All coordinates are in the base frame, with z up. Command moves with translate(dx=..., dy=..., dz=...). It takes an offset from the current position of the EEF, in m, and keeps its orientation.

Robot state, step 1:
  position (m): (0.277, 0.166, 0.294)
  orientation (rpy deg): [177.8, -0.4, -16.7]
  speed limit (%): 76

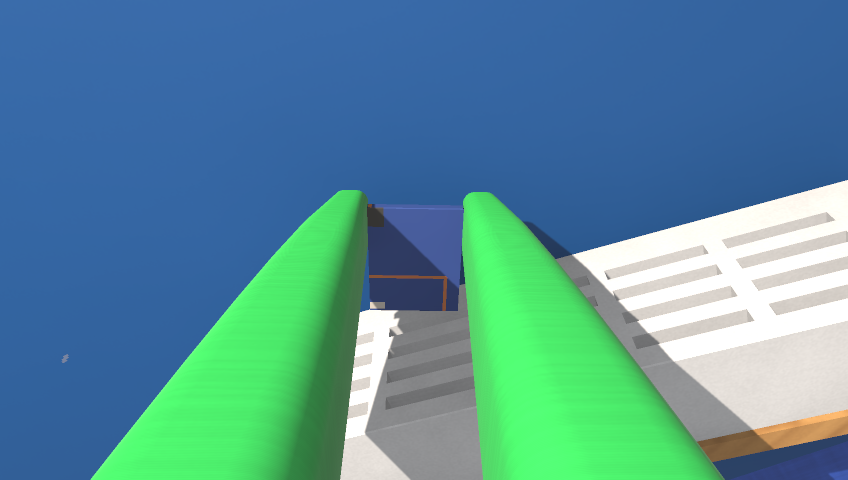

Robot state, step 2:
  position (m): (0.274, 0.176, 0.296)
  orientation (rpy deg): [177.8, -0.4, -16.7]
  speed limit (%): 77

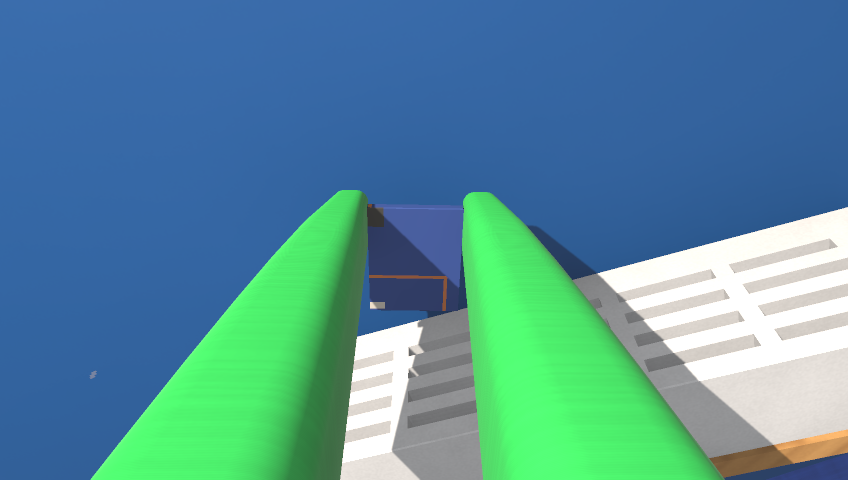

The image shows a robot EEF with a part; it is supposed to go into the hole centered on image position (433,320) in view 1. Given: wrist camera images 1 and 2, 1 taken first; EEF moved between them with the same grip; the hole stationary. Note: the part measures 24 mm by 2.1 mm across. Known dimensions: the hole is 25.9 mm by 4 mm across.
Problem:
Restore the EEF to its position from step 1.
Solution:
translate(dx=0.003, dy=-0.010, dz=-0.002)
